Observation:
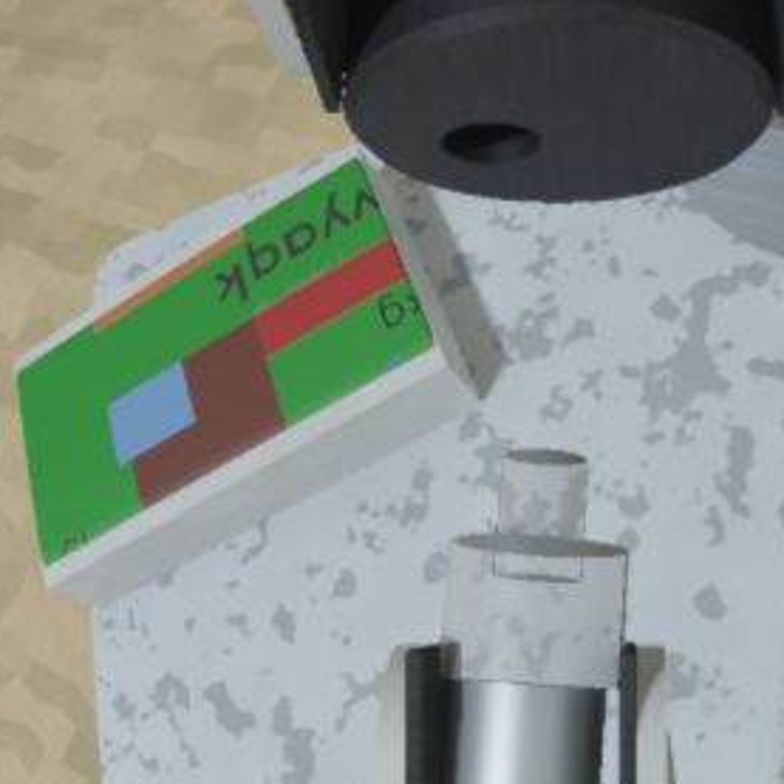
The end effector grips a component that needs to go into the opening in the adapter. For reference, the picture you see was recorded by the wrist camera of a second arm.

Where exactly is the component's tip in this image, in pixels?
x=545, y=457

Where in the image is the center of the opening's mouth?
x=491, y=145

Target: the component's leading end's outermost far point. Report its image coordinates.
x=544, y=465

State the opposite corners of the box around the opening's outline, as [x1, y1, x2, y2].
[442, 124, 540, 165]

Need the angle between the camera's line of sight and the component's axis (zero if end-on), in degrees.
78

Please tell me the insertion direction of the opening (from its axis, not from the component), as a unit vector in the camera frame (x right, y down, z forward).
[0.00, -0.98, 0.21]

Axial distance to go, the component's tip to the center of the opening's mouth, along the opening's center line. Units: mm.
30.0 mm

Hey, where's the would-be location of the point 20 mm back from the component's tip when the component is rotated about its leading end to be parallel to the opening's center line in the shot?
x=545, y=664

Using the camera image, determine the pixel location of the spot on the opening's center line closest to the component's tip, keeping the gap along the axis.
x=488, y=448

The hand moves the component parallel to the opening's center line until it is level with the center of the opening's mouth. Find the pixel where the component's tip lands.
x=544, y=170

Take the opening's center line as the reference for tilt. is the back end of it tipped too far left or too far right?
left

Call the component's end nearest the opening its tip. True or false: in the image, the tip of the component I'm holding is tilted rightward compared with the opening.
True

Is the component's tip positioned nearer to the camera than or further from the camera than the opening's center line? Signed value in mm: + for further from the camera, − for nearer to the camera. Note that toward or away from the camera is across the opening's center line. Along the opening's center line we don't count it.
6.1

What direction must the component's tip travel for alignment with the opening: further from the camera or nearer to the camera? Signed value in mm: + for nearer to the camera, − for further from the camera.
6.1

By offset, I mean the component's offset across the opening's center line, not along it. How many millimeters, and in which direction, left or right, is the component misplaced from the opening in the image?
5.3 mm, right

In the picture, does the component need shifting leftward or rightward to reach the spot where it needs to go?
It needs shifting leftward.

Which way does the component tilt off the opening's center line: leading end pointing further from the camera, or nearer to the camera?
further

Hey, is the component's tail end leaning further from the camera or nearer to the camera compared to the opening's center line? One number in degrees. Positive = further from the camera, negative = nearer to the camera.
-4

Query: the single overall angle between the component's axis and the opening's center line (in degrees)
6
